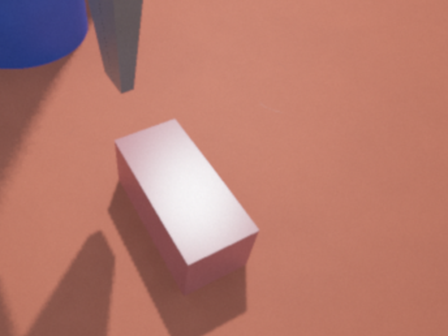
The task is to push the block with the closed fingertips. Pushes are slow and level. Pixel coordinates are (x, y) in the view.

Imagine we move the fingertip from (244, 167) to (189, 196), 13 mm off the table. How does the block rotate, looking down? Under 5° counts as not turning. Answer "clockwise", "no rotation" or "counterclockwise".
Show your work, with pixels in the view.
In the view, it goes mostly left.
The center of mass is at (179, 201).
The push's line passes through the center of mass.
Pushing left, through the center of mass, slides it with almost no turn.
Answer: no rotation
